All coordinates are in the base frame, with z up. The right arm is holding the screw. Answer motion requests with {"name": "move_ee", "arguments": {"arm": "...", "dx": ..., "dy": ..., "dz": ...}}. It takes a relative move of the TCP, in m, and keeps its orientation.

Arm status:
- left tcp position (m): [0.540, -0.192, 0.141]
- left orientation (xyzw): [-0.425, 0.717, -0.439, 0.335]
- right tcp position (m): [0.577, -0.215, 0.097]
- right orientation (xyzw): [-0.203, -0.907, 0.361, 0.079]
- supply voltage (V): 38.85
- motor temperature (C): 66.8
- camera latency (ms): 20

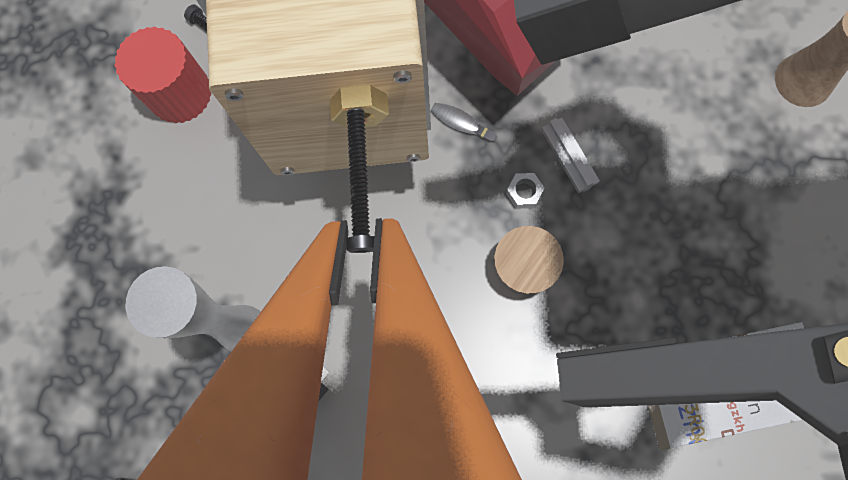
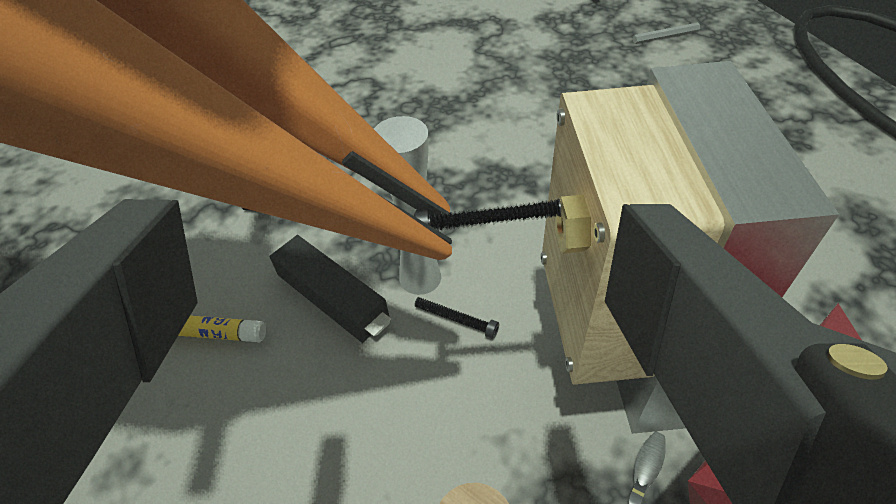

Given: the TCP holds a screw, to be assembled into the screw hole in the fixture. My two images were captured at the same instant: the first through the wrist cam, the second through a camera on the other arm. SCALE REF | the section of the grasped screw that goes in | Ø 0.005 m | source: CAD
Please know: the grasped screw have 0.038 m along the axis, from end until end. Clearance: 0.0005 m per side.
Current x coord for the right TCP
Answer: 0.577

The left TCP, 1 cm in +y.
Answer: {"name": "move_ee", "arguments": {"arm": "left", "dx": 0.000, "dy": 0.010, "dz": 0.000}}
